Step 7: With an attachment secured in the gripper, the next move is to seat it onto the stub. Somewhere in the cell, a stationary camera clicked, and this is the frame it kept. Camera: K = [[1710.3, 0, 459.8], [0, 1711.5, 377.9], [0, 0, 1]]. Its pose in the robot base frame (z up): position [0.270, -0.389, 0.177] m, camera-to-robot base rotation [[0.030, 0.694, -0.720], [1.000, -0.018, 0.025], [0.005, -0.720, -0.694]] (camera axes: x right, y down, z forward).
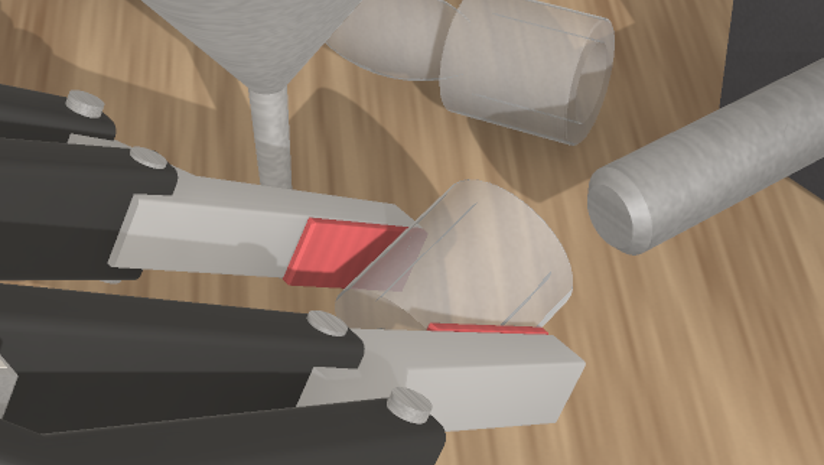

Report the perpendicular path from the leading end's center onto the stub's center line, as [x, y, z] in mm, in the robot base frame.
[-0.2, -0.2, -4.7]

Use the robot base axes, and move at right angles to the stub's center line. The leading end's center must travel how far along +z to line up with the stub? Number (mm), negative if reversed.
-4.7

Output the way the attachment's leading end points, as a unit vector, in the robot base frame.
[-0.74, 0.65, 0.17]

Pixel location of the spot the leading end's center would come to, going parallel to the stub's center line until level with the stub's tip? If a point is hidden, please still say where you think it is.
(613, 191)

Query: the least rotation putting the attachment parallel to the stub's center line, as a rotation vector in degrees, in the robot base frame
[-8, -6, -12]

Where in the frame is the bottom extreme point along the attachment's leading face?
(561, 304)

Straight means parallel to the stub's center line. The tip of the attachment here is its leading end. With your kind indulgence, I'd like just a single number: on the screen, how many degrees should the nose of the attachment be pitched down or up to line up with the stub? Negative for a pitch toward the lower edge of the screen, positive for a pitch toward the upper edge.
-15.9°

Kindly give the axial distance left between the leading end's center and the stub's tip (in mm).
18.9 mm

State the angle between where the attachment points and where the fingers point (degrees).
42.5°

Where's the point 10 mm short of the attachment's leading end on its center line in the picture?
(463, 290)

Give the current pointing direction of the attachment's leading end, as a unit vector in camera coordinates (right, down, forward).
[0.63, -0.65, 0.43]

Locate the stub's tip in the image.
(609, 216)

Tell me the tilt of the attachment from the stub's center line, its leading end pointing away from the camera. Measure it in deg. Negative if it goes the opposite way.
+0.9

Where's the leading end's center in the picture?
(509, 243)

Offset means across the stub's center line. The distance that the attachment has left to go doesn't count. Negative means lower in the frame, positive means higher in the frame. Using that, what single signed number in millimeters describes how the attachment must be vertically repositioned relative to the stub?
-3.0 mm

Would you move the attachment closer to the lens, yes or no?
No
